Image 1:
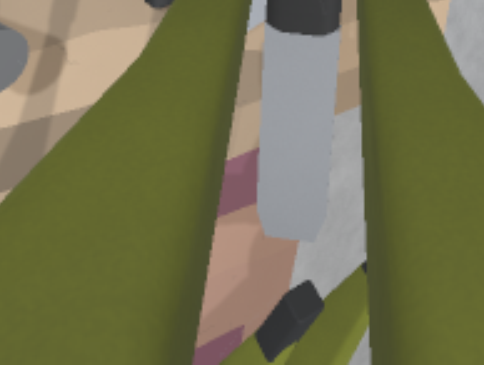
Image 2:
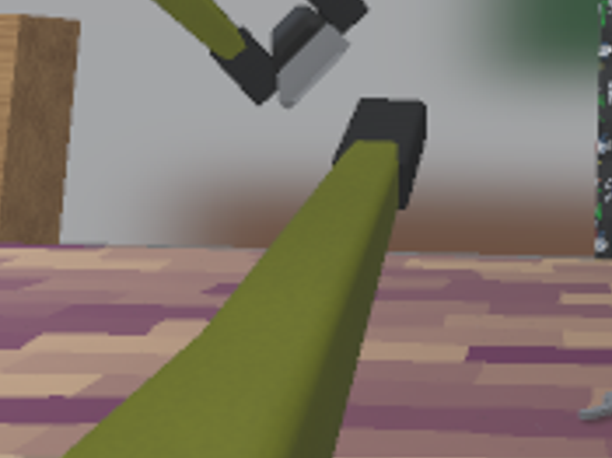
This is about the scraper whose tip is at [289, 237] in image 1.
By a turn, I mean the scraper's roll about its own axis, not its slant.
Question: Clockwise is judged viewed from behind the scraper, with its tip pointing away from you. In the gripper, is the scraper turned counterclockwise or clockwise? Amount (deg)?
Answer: 5° clockwise

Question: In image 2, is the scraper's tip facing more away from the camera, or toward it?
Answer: Toward
